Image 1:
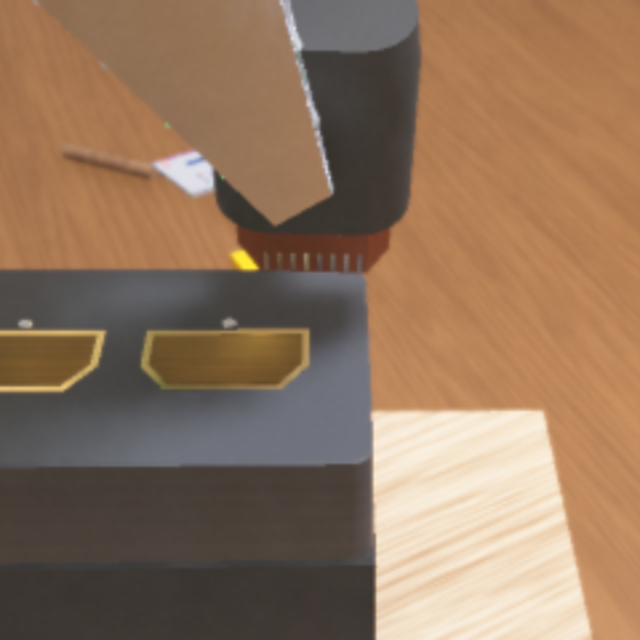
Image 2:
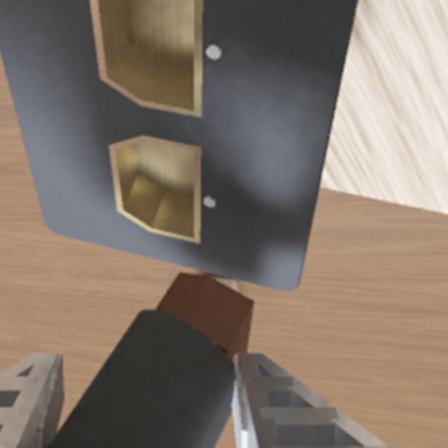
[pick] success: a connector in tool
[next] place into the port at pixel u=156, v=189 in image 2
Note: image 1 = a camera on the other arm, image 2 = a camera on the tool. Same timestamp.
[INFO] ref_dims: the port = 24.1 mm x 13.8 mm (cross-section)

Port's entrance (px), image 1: (225, 359)
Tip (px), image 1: (314, 240)
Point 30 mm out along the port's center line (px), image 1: (203, 170)
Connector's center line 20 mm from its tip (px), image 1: (311, 131)
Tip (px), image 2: (214, 315)
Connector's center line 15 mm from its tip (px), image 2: (167, 395)
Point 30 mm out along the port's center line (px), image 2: (91, 354)
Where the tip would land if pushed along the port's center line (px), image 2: (230, 253)
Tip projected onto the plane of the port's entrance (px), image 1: (316, 310)
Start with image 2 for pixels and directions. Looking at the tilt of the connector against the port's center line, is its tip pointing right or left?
Right
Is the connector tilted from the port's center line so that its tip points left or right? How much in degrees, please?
14.8° right
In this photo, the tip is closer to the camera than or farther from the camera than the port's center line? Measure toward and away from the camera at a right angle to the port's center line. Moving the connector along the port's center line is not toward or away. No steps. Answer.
Farther
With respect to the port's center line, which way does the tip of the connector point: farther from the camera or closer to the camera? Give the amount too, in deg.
3.9° closer
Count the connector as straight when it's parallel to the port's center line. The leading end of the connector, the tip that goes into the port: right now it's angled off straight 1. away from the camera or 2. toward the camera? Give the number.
2
